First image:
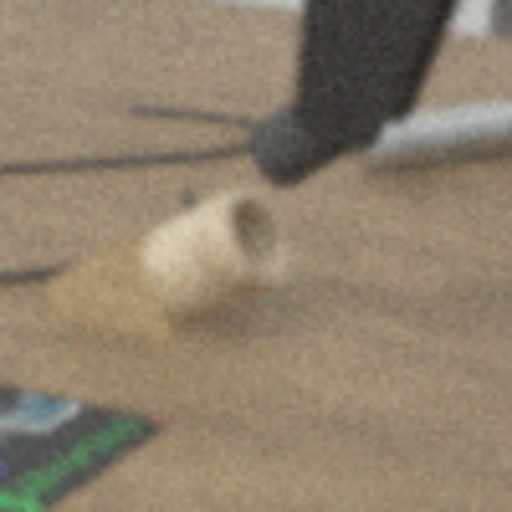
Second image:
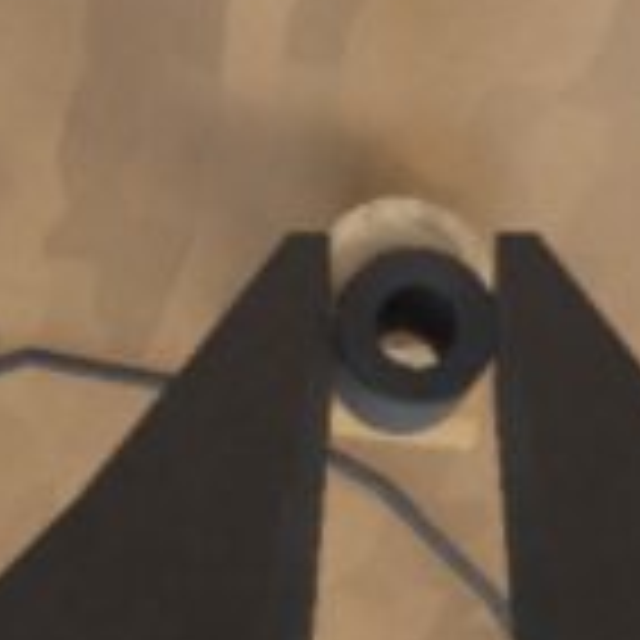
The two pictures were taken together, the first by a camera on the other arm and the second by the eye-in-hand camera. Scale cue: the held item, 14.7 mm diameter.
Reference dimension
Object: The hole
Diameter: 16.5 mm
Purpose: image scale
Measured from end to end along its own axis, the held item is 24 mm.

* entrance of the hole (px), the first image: [259, 237]
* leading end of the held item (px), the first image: [272, 156]
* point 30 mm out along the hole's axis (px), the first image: [380, 178]
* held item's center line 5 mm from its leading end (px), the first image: [291, 145]
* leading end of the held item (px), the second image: [400, 367]
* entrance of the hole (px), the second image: [399, 280]
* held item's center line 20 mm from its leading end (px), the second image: [414, 331]
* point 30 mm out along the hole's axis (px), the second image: [396, 190]
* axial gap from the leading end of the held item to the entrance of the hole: 11.9 mm
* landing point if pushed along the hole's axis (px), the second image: [401, 391]
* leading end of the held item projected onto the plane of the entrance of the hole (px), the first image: [226, 180]

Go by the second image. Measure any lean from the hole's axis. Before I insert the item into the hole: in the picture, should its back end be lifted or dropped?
Lifted

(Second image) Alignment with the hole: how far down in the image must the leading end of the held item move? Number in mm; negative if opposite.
-13.3

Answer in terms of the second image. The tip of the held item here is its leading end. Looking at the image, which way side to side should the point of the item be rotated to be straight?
Right

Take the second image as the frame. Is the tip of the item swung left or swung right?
It's swung left.
